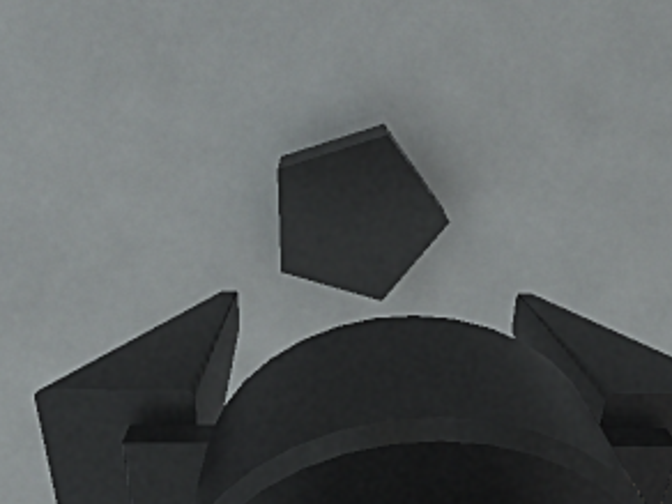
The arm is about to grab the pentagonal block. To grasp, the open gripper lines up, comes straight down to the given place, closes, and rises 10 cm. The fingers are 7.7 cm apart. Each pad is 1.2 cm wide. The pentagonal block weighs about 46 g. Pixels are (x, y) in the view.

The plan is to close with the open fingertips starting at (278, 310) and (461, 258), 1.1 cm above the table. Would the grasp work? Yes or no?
No
